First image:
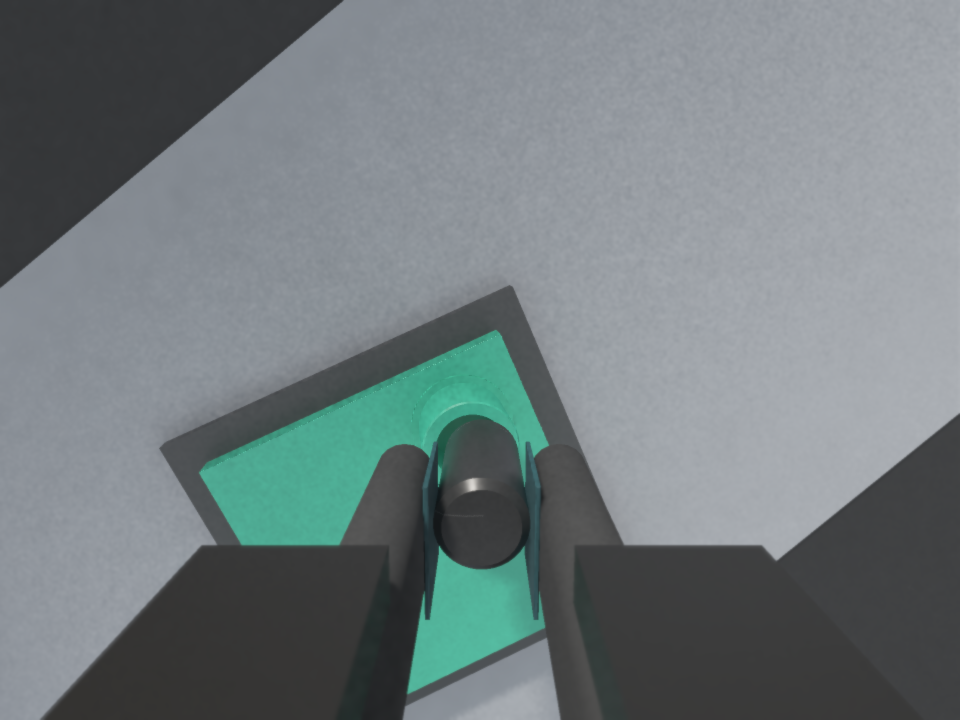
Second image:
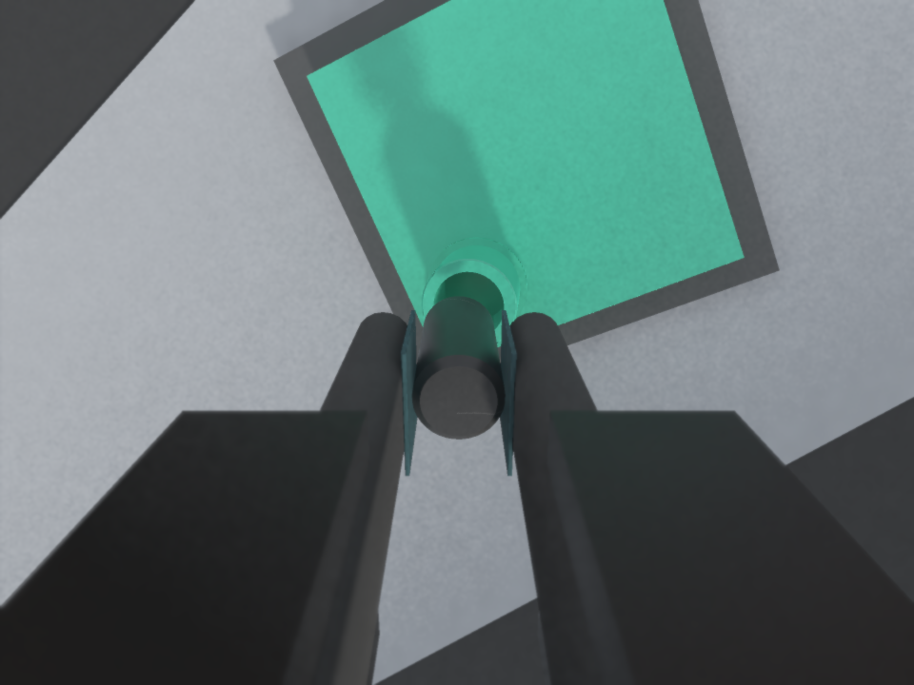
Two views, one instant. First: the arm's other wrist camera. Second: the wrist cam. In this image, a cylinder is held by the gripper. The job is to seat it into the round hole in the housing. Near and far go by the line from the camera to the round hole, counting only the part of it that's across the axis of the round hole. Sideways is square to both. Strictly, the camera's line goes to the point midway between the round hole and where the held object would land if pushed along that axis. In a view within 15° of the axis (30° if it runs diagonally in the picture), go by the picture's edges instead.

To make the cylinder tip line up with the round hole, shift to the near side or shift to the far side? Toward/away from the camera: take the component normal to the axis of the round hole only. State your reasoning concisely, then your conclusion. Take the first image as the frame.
The first image: leading end at x=481, y=452, round hole at x=471, y=449
The second image: leading end at x=458, y=328, round hole at x=468, y=306
Let g be the gap along the axis, d the offset away from the first image's camera, and s the offset to the right in the first image
s ≈ 2.0 mm
In the first image it looks 1.6 mm out along the axis: 0.36 g + 0.93 d - 0.02 s = 1.6
In the second image it looks 5.8 mm out along the axis: 0.29 g - 0.71 d + 0.64 s = 5.8
Solving: g = 10.2 mm, d = -2.2 mm
Answer: far side
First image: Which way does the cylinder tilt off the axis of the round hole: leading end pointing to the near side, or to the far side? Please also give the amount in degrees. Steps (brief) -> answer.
Leading end at x=481, y=452
30 mm back along its center line: x=481, y=504
If it were straight, that would be at x=503, y=508
The difference has a component of 10.4 px to the near side
At about 4.88 px/mm, that's 10.4 / 4.88 = 2.1 mm
Its tail end leans asin(2.1 / 30) = 4° that way, so its leading end points to the far side
Answer: 4 degrees to the far side
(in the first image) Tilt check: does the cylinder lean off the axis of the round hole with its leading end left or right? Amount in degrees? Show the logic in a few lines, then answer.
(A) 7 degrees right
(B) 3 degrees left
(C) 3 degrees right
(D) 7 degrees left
Leading end at x=481, y=452
30 mm back along its center line: x=481, y=504
If it were straight, that would be at x=503, y=508
The difference has a component of 19.0 px left
At about 5.31 px/mm, that's 19.0 / 5.31 = 3.6 mm
Its tail end leans asin(3.6 / 30) = 7° that way, so its leading end points right
Answer: A
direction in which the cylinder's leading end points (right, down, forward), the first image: [0.00, -0.16, 0.99]
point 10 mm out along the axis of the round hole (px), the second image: x=463, y=317
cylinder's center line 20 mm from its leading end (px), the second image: x=458, y=359
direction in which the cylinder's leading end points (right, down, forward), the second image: [0.00, -0.34, 0.94]
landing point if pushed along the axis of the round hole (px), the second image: x=463, y=316
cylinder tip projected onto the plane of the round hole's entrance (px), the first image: x=476, y=438
